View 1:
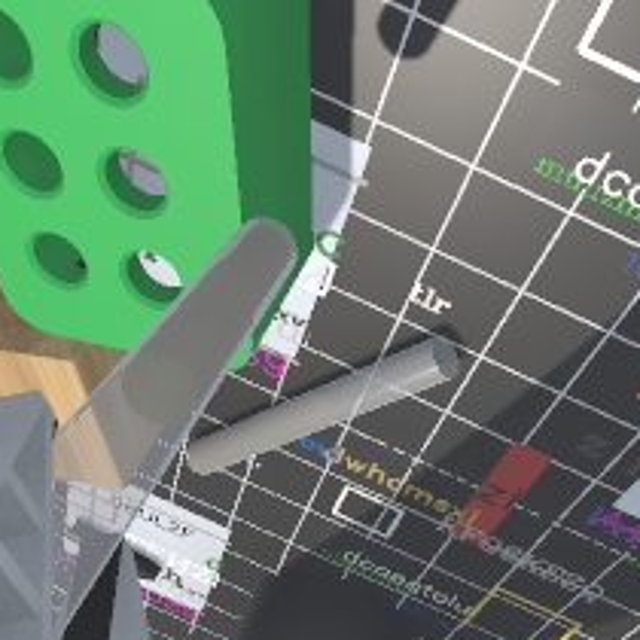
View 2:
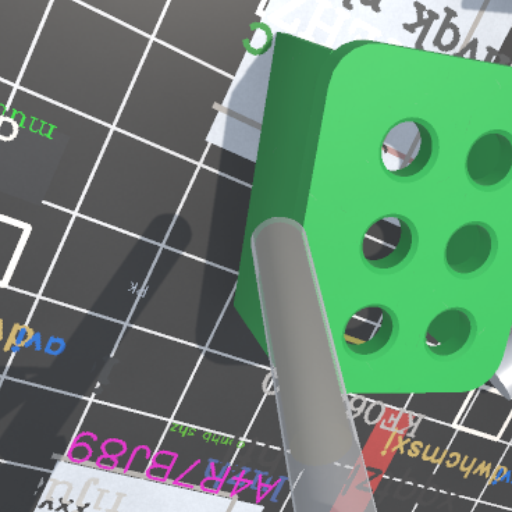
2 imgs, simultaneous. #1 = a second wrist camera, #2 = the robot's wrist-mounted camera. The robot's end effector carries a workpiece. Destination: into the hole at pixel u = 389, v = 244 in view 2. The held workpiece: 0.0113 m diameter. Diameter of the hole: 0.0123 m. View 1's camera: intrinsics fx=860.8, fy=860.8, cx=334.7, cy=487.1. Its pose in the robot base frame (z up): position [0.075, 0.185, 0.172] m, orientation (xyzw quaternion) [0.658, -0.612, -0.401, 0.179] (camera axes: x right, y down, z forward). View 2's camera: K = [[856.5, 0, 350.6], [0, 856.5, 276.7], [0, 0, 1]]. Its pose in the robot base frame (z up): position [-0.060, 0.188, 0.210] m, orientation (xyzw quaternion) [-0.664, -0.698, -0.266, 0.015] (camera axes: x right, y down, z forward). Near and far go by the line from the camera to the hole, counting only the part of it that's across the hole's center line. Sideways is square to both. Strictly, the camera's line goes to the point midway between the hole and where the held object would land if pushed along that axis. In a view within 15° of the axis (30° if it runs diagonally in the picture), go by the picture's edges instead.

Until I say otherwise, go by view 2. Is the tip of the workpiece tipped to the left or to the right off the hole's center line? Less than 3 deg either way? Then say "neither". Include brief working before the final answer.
Tip at [278, 238]
50 mm back along its center line: [315, 416]
If it were straight, that would be at [377, 340]
The difference has a component of 57.4 px to the left
At about 6.15 px/mm, that's 57.4 / 6.15 = 9.3 mm
Its tail end leans asin(9.3 / 50) = 11° that way, so its tip points to the right
Answer: Right
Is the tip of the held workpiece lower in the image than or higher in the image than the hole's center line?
Higher
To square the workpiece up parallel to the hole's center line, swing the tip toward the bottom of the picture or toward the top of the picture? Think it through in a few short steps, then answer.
Tip at [278, 238]
50 mm back along its center line: [315, 416]
If it were straight, that would be at [377, 340]
The difference has a component of 72.1 px toward the bottom of the picture
At about 5.71 px/mm, that's 72.1 / 5.71 = 12.6 mm
Its tail end leans asin(12.6 / 50) = 15° that way, so its tip points toward the top of the picture
Answer: Down
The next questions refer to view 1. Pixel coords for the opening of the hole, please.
[132, 184]
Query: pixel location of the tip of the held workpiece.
[266, 248]
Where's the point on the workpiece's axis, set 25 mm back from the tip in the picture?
[228, 299]
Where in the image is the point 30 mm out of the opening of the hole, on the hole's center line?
[49, 277]
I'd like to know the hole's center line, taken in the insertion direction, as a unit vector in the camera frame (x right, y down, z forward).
[0.31, -0.73, 0.61]
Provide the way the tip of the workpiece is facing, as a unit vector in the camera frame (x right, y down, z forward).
[0.17, -0.54, 0.83]
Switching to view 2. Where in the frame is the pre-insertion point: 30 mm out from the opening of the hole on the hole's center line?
[452, 293]
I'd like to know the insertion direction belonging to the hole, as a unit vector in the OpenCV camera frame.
[-0.37, -0.35, 0.86]
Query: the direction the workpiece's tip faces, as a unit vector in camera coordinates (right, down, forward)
[-0.18, -0.59, 0.78]
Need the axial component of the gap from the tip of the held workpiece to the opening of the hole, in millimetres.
8.3
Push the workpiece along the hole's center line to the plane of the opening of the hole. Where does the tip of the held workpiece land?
[266, 225]
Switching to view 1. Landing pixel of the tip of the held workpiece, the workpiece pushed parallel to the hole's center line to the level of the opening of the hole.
[283, 223]
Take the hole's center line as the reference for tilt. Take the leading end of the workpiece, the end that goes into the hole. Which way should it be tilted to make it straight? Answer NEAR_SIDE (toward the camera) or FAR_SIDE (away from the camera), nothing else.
NEAR_SIDE
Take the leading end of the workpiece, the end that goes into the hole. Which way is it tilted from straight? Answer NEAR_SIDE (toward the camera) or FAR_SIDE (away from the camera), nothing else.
FAR_SIDE
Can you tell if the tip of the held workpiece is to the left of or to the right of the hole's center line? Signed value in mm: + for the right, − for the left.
24.9
